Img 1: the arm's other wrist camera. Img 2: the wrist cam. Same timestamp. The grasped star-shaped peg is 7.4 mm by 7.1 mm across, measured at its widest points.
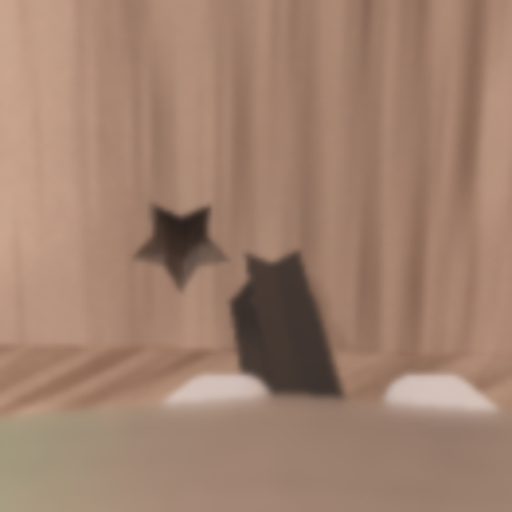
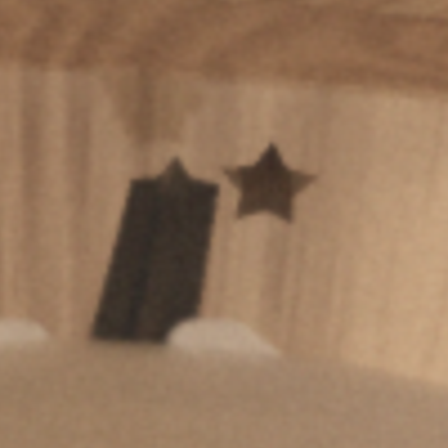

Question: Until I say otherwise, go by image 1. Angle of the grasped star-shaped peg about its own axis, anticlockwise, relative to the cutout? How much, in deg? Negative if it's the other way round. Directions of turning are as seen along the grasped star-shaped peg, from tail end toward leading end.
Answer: 3
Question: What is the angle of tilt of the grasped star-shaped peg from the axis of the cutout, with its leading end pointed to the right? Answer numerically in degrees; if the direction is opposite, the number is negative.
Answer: -4
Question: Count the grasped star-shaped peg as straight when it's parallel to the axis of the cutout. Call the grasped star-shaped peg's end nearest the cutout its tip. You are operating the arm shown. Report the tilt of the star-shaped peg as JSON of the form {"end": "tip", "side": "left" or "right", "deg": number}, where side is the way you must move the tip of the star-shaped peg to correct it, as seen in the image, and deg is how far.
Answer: {"end": "tip", "side": "right", "deg": 4}
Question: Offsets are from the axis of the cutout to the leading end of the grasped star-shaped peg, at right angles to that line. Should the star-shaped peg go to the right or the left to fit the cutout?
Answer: It should go to the left.
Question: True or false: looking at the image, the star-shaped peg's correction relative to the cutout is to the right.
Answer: False
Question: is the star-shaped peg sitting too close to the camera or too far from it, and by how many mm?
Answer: too far from the camera, 1.5 mm
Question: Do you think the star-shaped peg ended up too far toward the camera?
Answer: No
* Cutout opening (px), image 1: [180, 244]
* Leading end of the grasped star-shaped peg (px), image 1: [272, 285]
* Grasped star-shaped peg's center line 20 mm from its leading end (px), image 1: [294, 382]
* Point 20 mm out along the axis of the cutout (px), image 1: [171, 332]
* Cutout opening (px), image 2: [267, 186]
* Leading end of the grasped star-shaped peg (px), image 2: [175, 193]
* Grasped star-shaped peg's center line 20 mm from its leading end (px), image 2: [147, 326]
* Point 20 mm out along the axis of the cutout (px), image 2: [270, 314]
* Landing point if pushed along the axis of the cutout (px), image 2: [178, 163]
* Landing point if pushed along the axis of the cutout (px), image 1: [271, 264]
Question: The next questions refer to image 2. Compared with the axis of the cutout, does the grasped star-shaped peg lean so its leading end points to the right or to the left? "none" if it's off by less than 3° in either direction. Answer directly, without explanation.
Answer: Right
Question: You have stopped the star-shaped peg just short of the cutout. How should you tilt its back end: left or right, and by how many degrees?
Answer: Right, 4°
